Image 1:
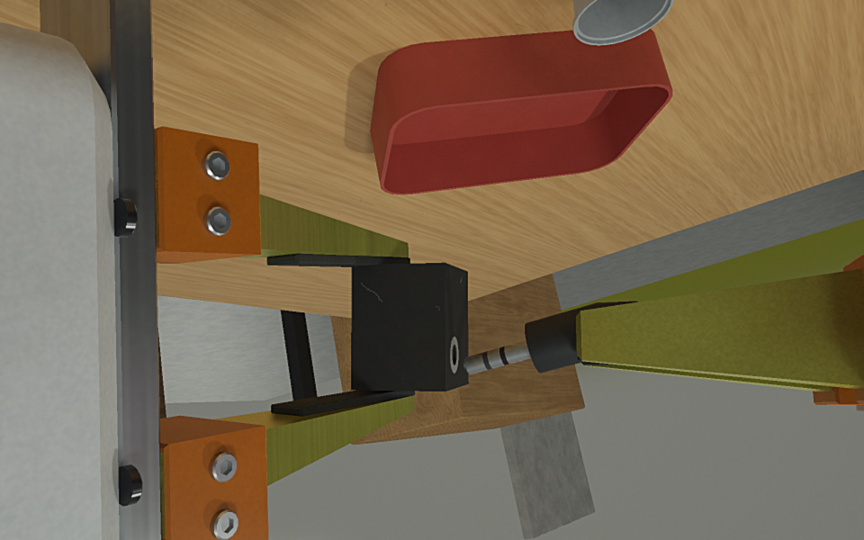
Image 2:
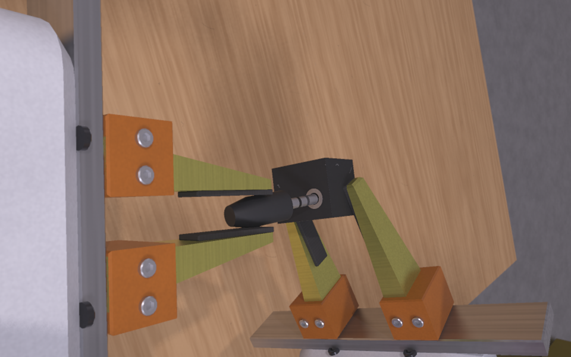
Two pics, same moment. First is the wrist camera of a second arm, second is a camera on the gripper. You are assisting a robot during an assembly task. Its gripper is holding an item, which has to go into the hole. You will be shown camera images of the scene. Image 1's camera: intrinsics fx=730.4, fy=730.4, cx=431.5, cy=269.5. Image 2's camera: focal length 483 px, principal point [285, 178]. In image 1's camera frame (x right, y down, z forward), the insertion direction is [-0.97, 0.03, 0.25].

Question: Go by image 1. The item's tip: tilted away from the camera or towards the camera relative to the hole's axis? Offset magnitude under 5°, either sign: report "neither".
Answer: Away
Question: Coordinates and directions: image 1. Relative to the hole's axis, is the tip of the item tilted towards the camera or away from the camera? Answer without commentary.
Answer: Away
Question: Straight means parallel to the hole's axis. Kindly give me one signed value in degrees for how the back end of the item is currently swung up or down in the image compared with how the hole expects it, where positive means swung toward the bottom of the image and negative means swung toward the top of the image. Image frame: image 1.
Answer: -15°
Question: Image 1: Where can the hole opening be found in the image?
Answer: [454, 354]
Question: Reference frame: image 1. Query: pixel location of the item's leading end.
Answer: [466, 366]
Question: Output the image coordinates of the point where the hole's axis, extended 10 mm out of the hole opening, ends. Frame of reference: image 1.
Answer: [504, 355]
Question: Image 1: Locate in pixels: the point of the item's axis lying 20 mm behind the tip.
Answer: [564, 339]
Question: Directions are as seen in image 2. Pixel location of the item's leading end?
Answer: [315, 198]
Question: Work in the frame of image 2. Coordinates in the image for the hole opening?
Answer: [314, 198]
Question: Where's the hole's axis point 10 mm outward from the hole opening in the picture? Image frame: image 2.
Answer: [297, 199]
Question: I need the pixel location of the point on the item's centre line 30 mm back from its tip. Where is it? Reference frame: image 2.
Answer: [242, 213]
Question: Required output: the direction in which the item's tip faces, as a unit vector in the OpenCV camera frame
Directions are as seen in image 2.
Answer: [0.78, -0.13, 0.61]
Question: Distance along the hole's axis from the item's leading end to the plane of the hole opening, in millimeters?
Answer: 2 mm
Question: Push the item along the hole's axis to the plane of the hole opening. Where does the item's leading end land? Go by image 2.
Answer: [319, 198]
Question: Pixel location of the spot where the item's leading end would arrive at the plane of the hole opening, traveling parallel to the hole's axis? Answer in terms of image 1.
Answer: [454, 366]
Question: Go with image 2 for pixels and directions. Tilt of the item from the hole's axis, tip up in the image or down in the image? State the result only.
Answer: Up
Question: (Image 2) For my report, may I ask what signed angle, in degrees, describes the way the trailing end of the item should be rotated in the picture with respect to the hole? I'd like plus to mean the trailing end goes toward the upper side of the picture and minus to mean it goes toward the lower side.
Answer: +7°
